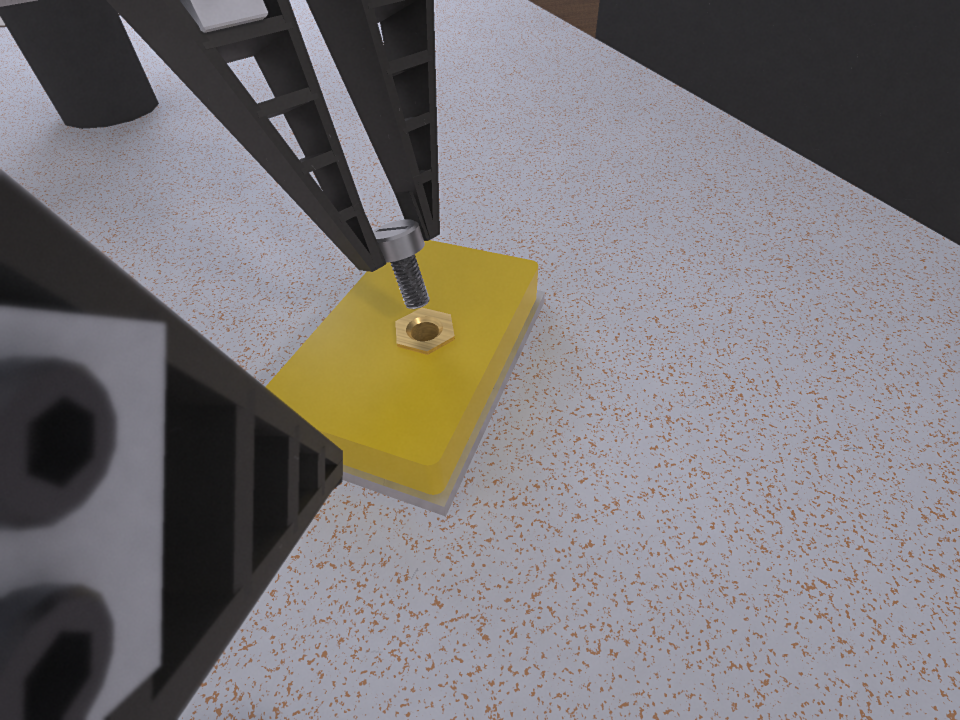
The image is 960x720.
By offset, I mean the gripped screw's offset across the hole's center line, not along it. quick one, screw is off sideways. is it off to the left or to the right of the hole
to the left
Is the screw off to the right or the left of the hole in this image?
The left
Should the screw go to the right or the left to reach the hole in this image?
The right
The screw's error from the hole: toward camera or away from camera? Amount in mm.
Away from camera, 1.5 mm.
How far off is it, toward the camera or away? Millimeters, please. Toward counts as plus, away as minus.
-1.5 mm
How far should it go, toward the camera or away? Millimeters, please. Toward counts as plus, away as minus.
+1.5 mm
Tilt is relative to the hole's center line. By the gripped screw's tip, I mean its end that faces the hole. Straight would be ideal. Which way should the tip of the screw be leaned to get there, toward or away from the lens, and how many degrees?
Away from the lens, 15°
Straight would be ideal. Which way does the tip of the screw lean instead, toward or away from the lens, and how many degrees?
Toward the lens, 15°
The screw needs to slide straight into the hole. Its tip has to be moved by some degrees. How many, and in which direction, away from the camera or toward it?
15 degrees, away from the camera.
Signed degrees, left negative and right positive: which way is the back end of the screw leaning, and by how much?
-10°
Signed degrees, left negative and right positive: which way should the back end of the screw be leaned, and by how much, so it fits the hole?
+10°
